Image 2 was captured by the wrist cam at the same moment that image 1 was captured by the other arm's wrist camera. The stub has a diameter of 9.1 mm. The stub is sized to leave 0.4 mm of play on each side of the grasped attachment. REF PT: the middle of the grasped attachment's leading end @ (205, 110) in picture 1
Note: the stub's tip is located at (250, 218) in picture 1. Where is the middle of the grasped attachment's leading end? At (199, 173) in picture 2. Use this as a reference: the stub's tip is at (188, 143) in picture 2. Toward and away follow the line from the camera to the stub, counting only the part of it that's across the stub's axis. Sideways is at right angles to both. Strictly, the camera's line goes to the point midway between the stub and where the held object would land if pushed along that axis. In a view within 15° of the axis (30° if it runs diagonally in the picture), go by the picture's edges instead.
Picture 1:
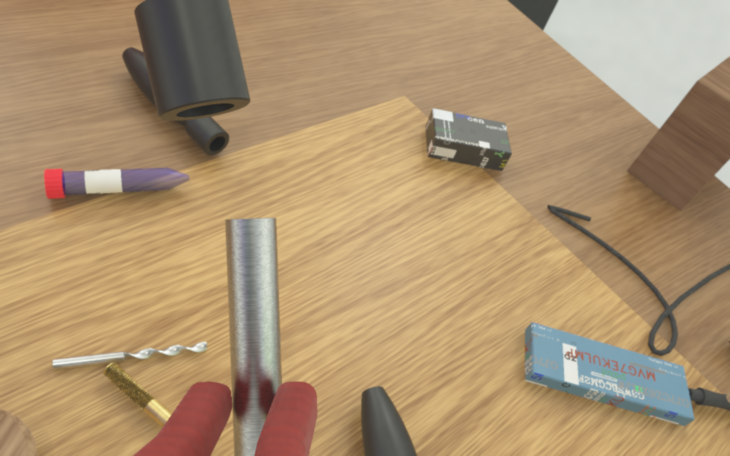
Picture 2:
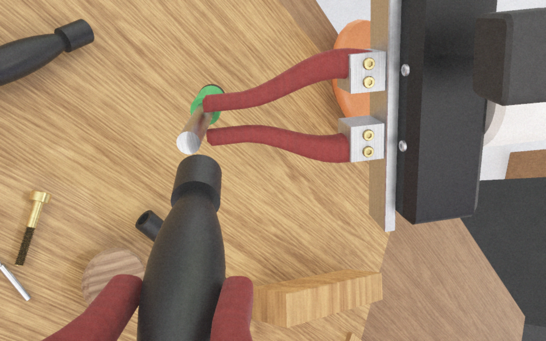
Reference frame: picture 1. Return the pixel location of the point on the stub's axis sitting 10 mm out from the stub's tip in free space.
(248, 163)
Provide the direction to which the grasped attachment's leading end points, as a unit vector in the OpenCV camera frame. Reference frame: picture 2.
[-0.07, -0.51, 0.86]
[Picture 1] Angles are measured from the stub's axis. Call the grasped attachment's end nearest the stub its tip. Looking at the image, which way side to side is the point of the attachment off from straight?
Right
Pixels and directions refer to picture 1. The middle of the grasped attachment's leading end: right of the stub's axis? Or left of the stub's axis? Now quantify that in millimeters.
left, 7 mm
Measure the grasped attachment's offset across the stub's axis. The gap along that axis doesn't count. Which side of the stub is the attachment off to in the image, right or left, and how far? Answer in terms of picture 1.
Left, 7 mm
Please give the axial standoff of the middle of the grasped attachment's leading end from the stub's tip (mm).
19 mm
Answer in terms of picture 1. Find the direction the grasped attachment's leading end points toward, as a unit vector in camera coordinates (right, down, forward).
[0.20, 0.98, 0.07]
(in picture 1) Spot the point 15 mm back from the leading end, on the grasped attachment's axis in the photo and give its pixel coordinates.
(185, 21)
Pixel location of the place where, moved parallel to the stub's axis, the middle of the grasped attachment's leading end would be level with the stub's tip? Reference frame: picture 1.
(210, 220)
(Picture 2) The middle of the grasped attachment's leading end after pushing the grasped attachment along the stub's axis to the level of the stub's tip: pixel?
(205, 156)
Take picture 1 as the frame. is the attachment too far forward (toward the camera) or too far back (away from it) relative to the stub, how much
too far forward, 4 mm
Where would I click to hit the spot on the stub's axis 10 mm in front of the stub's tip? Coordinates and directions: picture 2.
(184, 151)
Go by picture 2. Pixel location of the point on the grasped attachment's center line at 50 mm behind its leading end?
(185, 275)
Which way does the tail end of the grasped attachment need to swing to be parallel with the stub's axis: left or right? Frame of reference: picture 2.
left
